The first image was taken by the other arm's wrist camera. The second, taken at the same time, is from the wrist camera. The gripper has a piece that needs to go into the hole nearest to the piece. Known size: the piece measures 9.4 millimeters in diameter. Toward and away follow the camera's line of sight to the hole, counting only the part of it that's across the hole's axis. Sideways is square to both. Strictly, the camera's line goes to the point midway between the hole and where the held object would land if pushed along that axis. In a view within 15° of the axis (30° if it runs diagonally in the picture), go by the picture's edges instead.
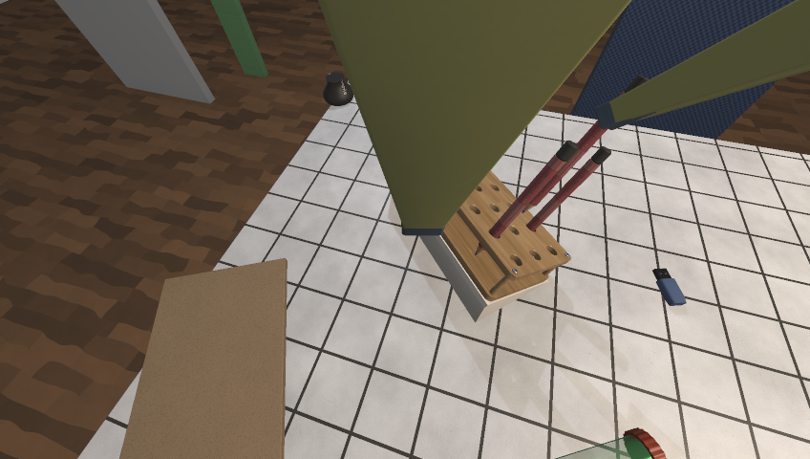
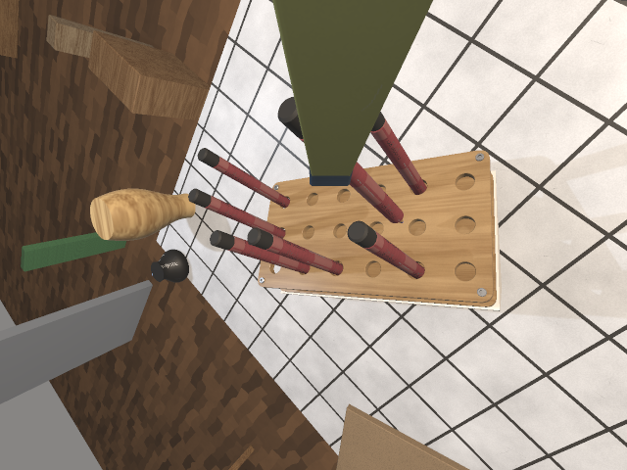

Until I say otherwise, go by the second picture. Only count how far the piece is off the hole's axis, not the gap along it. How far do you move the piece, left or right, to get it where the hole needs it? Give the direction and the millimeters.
4 mm right
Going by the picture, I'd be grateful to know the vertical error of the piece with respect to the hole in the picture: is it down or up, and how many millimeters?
Down, 2 mm
